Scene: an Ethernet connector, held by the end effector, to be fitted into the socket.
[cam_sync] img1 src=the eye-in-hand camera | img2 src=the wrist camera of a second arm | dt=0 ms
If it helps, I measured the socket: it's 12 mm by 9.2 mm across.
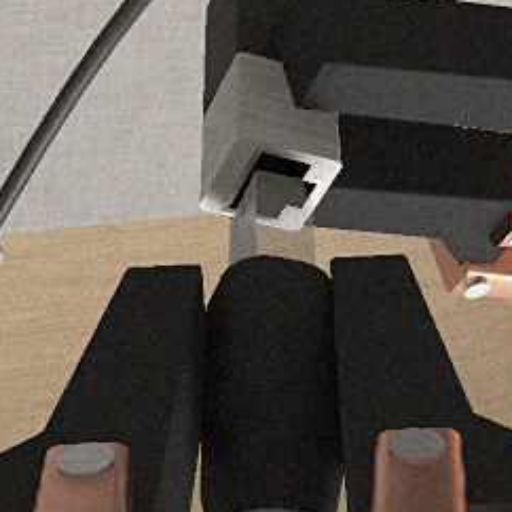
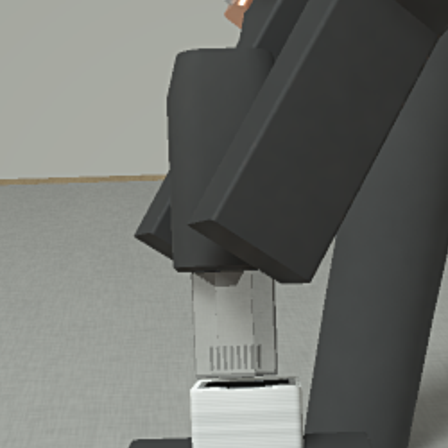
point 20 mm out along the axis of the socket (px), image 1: (273, 314)
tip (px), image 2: (236, 374)
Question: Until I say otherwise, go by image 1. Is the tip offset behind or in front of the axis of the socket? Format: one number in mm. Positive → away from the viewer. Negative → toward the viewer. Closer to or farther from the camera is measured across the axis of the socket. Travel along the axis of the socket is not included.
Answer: 1.4
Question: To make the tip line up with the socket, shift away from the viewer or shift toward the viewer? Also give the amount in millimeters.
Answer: toward, 1.4 mm
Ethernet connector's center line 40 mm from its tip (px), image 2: (225, 94)
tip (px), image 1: (266, 201)
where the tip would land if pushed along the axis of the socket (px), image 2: (236, 384)
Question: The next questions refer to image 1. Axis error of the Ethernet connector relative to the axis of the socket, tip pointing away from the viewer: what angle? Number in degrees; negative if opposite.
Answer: 0
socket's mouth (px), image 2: (247, 383)
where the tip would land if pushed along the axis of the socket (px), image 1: (266, 193)
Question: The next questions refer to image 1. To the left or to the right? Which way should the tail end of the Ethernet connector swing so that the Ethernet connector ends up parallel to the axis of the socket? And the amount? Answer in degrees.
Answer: 0°
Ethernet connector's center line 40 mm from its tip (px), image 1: (271, 490)
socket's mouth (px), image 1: (269, 186)
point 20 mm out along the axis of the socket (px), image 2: (242, 244)
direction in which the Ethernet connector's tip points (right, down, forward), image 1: [-0.02, -0.70, 0.72]
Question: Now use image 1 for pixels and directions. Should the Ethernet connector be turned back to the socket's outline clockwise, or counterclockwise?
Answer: clockwise
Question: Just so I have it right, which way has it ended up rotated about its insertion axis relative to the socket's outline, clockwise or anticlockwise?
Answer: Anticlockwise
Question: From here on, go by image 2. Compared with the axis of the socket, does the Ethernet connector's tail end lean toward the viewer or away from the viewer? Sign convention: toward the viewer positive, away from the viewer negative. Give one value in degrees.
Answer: 0
